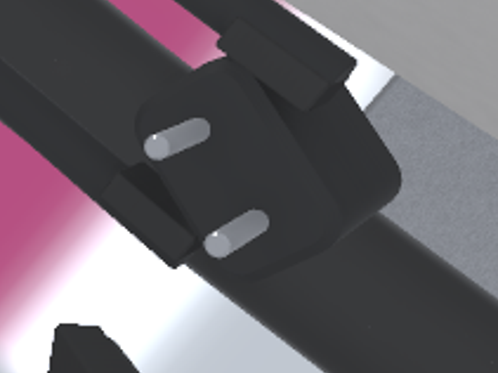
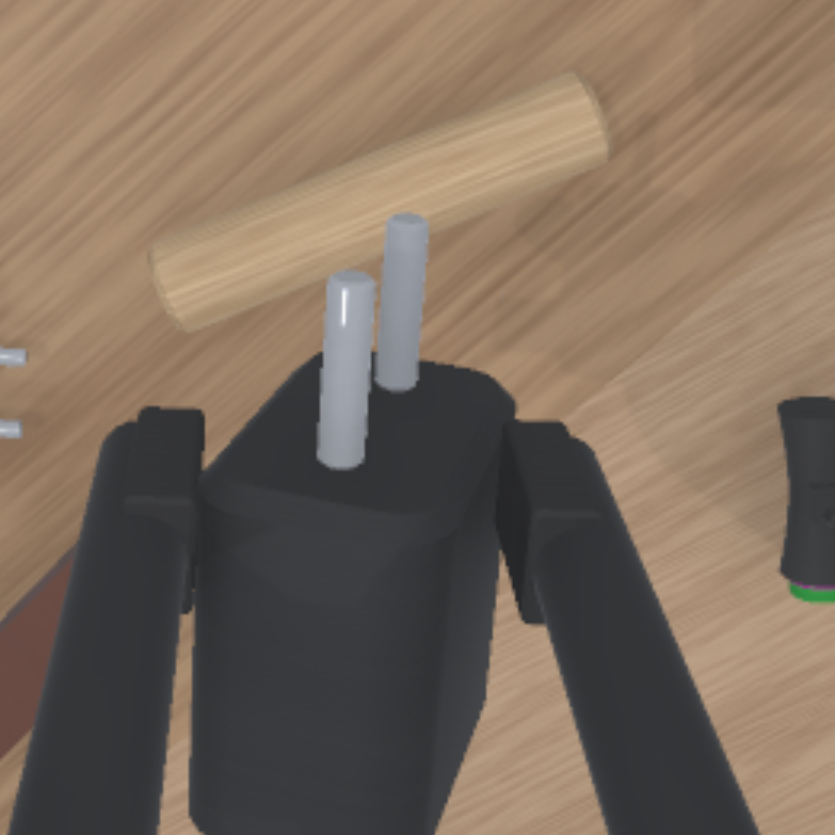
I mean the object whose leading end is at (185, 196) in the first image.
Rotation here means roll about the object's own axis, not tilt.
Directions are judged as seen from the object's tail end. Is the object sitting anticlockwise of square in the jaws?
Yes
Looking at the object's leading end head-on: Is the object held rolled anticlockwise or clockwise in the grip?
Clockwise
